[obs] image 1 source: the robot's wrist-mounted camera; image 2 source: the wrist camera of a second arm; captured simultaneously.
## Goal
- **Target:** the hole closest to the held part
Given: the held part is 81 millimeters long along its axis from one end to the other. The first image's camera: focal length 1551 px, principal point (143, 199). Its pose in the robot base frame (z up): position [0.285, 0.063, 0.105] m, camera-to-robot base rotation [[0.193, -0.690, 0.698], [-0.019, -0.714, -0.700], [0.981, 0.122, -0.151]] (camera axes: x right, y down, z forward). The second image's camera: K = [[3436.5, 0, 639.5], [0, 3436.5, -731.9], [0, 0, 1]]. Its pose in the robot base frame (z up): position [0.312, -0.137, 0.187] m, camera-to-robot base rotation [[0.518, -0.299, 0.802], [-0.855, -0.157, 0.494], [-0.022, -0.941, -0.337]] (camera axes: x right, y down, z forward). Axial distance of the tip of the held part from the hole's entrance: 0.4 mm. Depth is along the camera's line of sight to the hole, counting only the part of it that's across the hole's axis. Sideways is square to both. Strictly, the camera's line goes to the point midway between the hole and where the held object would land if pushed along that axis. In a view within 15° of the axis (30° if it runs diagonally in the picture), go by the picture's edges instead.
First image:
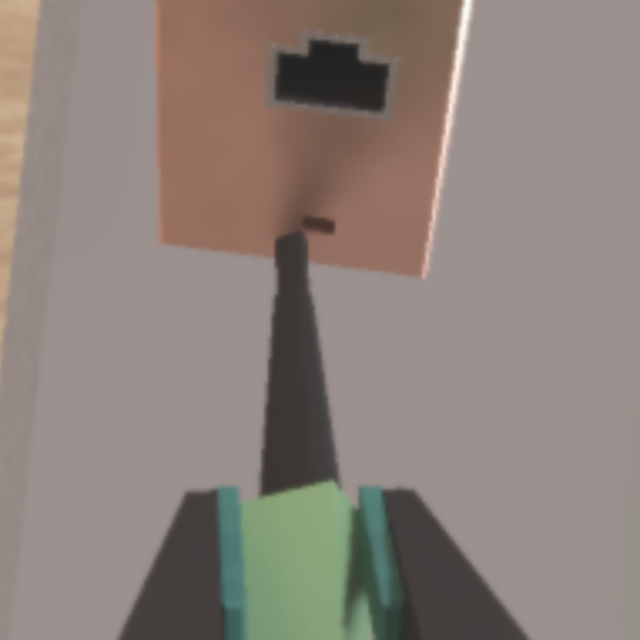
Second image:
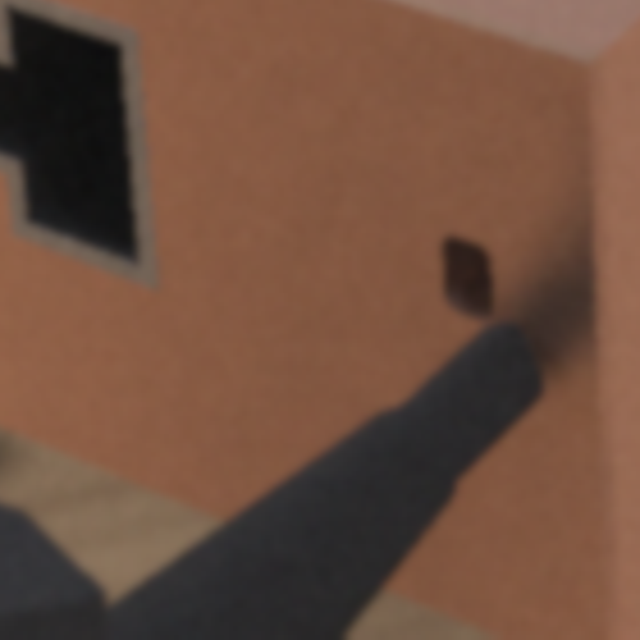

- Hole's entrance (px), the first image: (318, 225)
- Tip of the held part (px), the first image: (291, 239)
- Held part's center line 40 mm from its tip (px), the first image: (302, 550)
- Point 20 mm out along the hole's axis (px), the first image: (297, 356)
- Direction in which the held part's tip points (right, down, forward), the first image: [0.03, -0.77, 0.64]
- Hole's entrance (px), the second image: (467, 278)
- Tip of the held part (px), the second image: (513, 361)
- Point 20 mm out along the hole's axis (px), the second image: (172, 561)
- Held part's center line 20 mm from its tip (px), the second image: (264, 600)
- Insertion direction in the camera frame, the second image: [0.52, -0.30, 0.80]
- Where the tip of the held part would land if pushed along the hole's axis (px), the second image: (518, 356)
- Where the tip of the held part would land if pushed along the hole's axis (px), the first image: (291, 236)
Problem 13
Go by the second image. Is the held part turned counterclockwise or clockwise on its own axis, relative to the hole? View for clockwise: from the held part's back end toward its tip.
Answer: Counterclockwise
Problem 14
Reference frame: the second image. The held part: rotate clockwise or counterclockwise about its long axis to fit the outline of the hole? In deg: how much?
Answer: Clockwise, 27 degrees
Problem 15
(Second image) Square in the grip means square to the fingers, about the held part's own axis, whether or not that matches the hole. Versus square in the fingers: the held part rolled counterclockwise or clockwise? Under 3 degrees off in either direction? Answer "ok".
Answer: Counterclockwise
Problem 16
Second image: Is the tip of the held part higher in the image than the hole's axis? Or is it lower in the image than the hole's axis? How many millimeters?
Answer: Lower, 3.8 mm
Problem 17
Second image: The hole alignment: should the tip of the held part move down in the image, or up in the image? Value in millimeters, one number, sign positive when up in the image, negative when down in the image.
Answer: 3.8
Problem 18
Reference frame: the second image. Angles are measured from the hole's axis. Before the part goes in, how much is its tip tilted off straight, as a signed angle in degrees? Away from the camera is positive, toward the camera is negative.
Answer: +11°
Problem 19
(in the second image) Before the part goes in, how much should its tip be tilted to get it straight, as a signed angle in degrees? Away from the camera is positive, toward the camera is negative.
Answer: -11°
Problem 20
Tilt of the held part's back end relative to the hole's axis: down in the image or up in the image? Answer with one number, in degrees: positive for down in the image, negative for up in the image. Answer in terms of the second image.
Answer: -1
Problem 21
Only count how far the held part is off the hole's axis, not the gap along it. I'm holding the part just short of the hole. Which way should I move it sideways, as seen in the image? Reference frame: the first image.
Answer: Right.
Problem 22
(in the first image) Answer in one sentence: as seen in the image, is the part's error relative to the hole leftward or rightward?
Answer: Its error is leftward.
